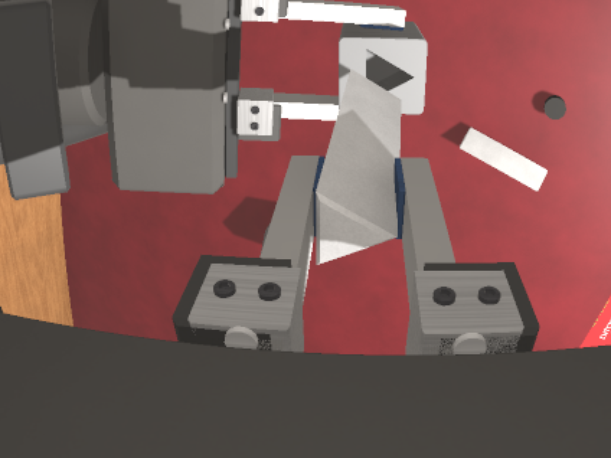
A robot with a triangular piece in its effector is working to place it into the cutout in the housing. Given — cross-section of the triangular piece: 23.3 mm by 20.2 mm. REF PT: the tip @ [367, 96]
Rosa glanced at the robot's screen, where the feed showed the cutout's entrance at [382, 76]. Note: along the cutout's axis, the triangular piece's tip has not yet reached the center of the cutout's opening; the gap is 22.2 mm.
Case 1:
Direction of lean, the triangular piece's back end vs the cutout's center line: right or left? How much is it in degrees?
left, 5°
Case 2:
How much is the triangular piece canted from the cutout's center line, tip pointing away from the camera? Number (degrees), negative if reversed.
-5
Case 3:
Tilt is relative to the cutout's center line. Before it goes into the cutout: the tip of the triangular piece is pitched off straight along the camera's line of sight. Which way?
Toward the lens
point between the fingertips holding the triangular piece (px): [359, 179]
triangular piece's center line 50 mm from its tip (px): [356, 159]
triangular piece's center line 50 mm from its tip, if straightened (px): [368, 145]
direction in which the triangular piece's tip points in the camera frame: [0.13, -0.48, 0.87]
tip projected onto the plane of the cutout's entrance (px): [366, 81]
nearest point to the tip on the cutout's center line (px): [384, 91]
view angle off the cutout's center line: 15°
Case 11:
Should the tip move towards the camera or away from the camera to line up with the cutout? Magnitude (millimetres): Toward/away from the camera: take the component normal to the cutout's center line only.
towards, 1.4 mm
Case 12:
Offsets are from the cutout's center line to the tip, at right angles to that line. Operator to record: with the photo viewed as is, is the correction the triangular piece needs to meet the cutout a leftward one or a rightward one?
Rightward
